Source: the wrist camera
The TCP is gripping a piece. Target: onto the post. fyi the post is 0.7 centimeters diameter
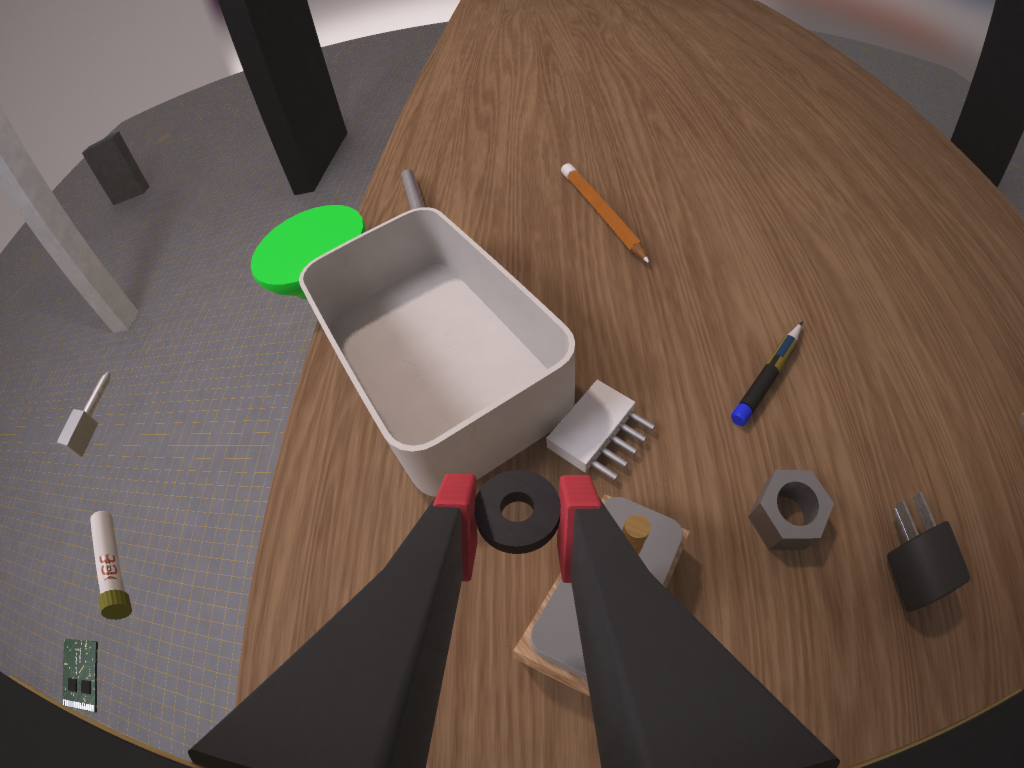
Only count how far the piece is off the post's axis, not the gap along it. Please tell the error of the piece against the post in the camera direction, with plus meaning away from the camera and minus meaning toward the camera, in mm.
-10 mm
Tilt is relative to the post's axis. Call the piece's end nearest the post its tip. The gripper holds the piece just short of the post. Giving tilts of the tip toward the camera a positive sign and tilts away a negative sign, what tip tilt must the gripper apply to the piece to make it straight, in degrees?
+4°
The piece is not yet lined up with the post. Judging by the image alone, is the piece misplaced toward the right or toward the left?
Toward the left
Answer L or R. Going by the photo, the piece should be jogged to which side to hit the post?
R
